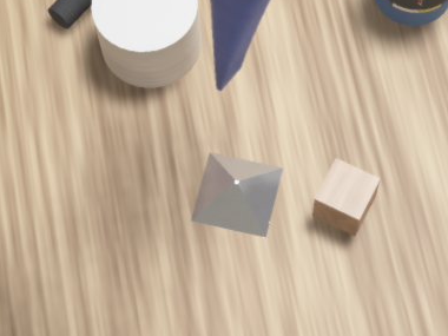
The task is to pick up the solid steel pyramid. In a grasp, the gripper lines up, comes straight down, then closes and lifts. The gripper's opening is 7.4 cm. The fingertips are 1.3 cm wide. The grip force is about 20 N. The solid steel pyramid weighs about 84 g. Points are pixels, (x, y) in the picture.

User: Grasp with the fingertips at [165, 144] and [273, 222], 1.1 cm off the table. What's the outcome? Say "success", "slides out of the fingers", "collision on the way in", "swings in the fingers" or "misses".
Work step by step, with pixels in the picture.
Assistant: Way in: clear.
The fingers overlap it by 0.6 cm from their tips.
They meet a corner or a slope.
That's too steep for friction to hold.
Answer: slides out of the fingers
